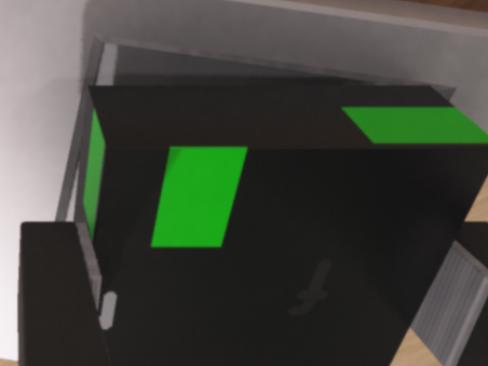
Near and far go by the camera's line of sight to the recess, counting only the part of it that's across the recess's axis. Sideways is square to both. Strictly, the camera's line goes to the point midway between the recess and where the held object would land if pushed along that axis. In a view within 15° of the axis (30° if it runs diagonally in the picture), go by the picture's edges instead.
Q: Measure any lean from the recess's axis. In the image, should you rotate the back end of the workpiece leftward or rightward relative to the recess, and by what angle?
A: Leftward, 7°

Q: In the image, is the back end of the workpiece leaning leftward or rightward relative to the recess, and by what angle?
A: Rightward, 7°

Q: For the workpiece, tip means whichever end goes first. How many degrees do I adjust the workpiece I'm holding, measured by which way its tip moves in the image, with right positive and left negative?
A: 7°

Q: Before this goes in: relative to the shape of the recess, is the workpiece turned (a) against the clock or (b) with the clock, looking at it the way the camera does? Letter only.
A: a

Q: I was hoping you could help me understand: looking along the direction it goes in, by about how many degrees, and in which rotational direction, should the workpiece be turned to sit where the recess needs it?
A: 6° clockwise

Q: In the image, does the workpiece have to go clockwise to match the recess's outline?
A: Yes.

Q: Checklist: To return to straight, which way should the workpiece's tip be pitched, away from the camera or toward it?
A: The tip should be pitched 4° away from the camera.

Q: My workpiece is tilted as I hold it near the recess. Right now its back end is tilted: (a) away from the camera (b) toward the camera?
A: a
